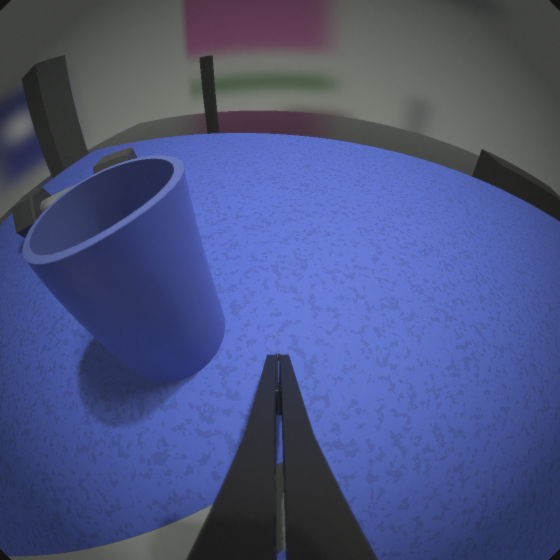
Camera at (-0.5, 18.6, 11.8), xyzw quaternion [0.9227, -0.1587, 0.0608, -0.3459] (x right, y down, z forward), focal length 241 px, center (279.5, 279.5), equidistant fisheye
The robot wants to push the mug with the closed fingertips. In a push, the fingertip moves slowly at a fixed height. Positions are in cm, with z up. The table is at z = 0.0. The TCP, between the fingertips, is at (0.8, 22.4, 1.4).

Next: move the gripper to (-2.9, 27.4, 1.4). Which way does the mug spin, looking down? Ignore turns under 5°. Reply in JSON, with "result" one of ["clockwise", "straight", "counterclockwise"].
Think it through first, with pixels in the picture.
The push goes from (278, 364) to (186, 302).
In the picture, it goes mostly left.
The center of mass is at (144, 276). Projected to the push's height, it's at (162, 306).
The push's line passes above the center of mass.
Pushing left, above the center of mass, turns it counterclockwise.
Answer: {"result": "counterclockwise"}
